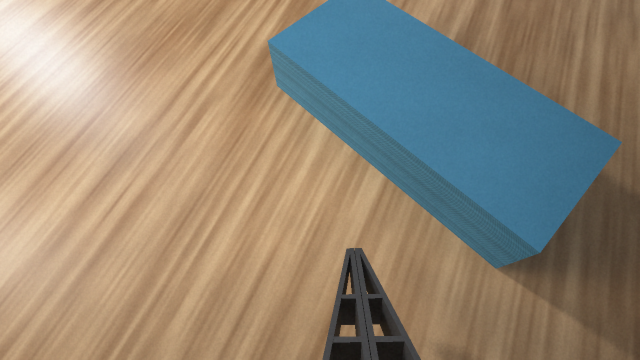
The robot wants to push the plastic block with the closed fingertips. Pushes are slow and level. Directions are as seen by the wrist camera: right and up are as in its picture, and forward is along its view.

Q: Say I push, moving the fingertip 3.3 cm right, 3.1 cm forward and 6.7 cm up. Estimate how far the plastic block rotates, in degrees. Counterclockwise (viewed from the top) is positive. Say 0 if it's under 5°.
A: 0

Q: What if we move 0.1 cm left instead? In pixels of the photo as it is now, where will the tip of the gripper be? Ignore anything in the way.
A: (351, 256)

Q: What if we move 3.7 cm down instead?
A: (353, 357)
